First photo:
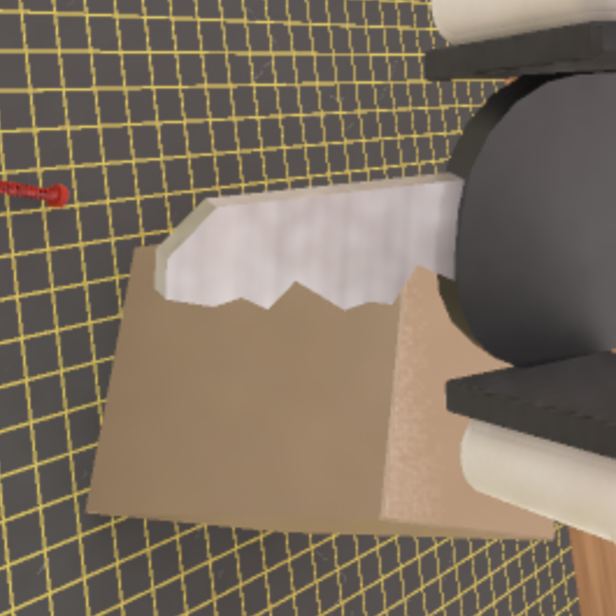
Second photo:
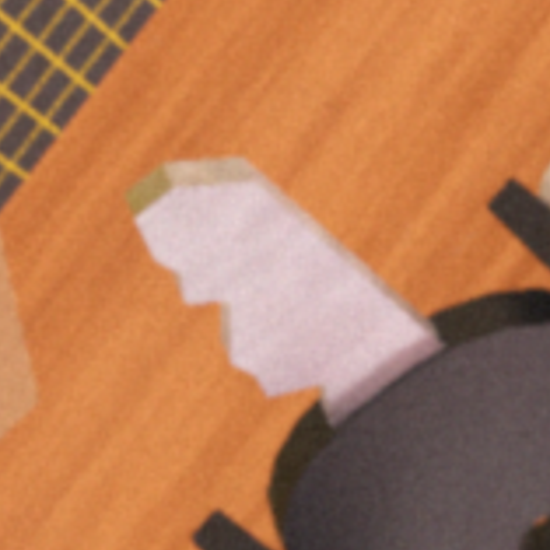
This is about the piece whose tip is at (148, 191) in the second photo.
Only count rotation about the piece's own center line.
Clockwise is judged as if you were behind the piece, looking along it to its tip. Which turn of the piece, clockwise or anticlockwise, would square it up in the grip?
clockwise
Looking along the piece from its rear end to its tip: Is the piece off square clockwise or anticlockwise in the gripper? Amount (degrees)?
anticlockwise, 16 deg
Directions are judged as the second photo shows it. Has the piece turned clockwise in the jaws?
yes
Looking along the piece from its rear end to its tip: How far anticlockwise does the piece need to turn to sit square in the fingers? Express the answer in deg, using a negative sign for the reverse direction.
-16
